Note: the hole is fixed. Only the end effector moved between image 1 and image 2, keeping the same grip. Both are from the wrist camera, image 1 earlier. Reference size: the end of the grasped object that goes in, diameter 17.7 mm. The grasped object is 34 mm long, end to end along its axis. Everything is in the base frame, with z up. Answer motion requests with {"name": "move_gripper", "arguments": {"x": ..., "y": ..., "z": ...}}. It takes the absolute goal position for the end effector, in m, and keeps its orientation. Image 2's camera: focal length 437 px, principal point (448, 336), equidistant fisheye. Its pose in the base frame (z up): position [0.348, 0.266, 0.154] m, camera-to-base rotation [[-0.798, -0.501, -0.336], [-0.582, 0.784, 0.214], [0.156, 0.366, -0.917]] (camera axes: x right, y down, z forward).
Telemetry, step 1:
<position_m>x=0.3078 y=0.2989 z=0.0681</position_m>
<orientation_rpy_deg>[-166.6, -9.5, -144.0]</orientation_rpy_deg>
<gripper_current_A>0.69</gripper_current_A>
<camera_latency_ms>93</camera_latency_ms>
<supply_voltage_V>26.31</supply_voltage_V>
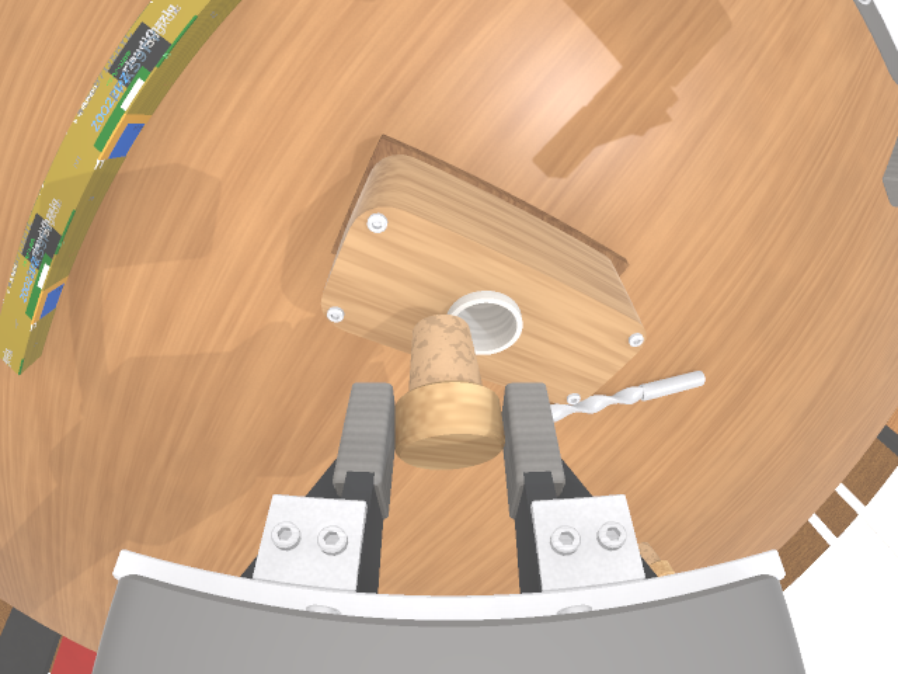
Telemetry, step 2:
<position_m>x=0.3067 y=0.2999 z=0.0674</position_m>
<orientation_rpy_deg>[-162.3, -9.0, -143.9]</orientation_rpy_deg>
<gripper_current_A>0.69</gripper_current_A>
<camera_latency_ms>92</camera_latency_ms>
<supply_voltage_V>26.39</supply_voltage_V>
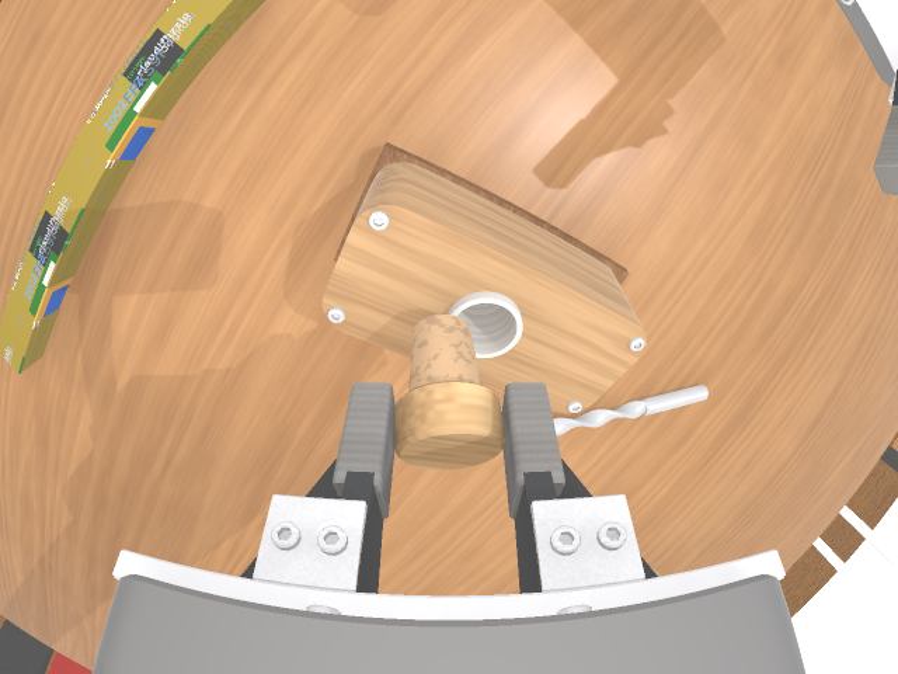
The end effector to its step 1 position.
{"name": "move_gripper", "arguments": {"x": 0.3078, "y": 0.2989, "z": 0.0681}}

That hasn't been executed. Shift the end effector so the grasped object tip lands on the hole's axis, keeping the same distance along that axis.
{"name": "move_gripper", "arguments": {"x": 0.2957, "y": 0.2949, "z": 0.0685}}
